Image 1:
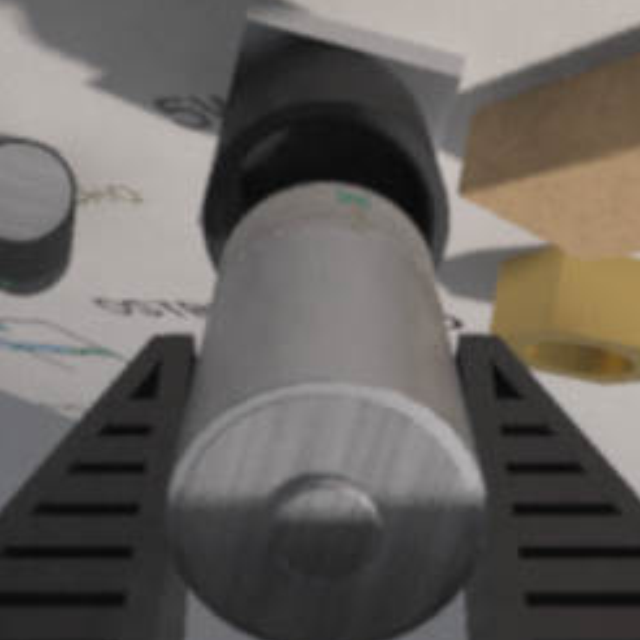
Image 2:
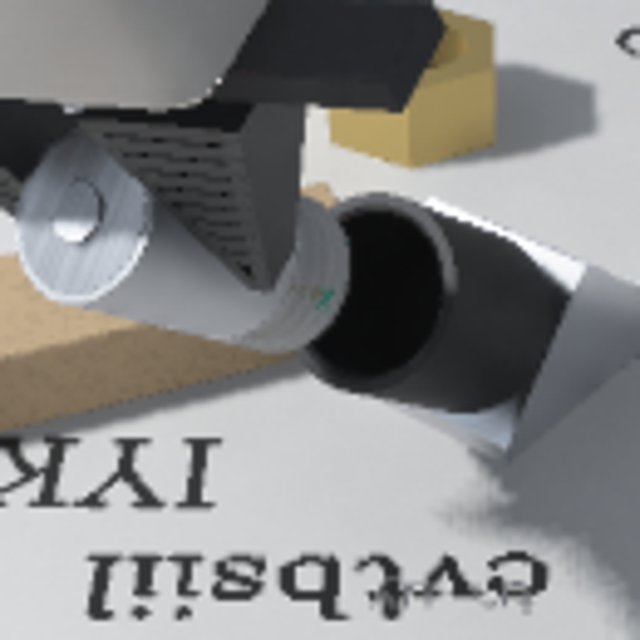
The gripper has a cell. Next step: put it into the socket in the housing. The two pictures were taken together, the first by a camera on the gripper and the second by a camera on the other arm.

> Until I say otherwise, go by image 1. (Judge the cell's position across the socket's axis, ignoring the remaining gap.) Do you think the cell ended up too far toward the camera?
Yes

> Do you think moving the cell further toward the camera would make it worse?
Yes

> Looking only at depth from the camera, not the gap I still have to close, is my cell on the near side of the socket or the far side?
It's on the near side.
